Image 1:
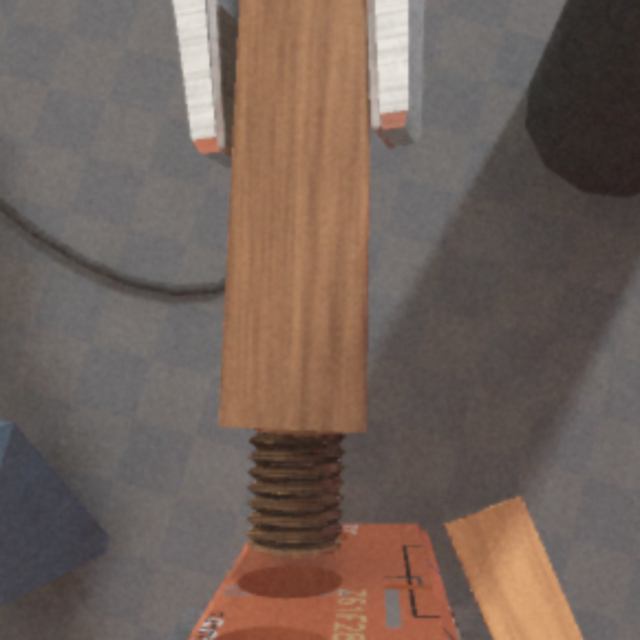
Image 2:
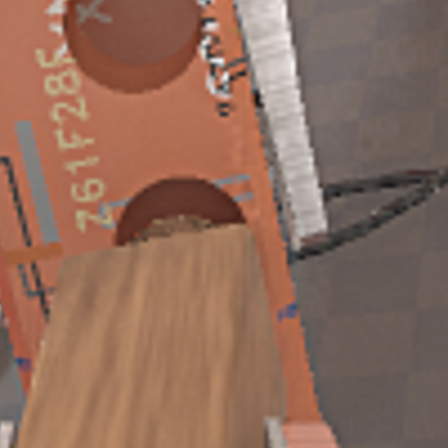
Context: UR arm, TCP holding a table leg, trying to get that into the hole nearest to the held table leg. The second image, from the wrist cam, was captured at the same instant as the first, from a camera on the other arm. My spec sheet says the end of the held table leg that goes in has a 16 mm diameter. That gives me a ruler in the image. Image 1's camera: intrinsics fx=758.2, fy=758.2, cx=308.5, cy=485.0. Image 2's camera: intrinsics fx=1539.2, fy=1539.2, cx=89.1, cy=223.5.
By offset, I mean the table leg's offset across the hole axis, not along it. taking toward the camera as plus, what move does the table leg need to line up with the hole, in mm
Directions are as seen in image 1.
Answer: +2.5 mm

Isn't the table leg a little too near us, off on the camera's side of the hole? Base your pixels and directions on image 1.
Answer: No

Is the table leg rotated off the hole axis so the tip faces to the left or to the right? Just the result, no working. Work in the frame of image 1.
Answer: left
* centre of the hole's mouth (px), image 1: [290, 580]
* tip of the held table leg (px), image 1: [294, 546]
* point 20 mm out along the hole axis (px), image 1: [288, 459]
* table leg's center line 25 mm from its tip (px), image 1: [298, 393]
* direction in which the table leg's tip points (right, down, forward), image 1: [-0.03, 0.98, 0.19]
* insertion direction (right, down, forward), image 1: [0.01, 0.98, 0.19]
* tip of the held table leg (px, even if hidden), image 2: [182, 274]
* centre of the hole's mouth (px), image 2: [182, 242]
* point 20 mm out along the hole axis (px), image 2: [181, 292]
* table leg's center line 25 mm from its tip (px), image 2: [171, 346]
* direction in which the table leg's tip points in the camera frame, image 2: [0.11, -0.28, 0.95]
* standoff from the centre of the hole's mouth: 5.2 mm
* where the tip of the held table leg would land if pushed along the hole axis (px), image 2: [182, 261]
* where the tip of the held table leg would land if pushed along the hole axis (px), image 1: [294, 576]
